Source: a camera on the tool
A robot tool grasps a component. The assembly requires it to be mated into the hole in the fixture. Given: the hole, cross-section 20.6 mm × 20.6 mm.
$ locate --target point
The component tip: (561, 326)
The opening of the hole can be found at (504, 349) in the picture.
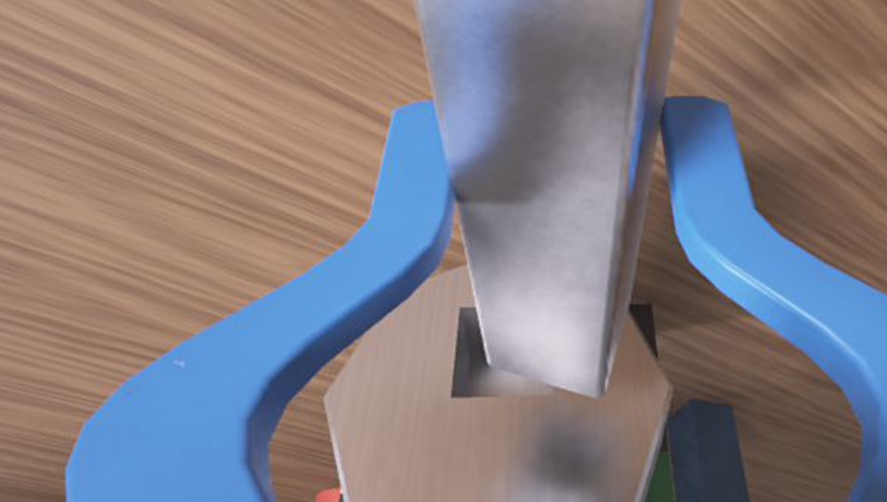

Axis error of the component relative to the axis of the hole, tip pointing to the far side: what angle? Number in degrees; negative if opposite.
+5
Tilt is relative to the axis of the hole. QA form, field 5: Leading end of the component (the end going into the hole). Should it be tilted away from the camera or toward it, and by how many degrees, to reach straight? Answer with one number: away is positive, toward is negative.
-5°
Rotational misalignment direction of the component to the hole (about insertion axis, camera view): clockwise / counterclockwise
clockwise
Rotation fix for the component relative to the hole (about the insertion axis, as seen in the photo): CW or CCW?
CCW
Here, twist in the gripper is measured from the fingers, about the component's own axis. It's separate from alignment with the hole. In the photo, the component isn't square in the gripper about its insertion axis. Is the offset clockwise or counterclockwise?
Clockwise
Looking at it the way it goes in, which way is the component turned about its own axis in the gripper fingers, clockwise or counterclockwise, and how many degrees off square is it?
18° clockwise
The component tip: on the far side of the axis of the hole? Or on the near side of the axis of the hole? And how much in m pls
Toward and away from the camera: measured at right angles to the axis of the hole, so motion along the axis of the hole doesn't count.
0.0129 m to the near side
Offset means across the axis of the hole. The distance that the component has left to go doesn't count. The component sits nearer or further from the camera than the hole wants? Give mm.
Nearer, 12.9 mm.
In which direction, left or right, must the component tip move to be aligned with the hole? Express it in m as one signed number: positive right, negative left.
-0.0110
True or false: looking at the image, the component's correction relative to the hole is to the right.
False
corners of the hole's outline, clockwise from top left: (459, 307), (553, 305), (553, 395), (450, 398)
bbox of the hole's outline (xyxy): [450, 305, 553, 398]
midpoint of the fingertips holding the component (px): (561, 108)
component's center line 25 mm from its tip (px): (561, 250)
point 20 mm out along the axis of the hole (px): (496, 297)
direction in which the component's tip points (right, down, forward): [-0.02, 0.63, 0.77]
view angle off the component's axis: 24 degrees
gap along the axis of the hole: 0.0294 m
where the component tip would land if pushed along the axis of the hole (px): (563, 401)
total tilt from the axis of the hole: 5 degrees
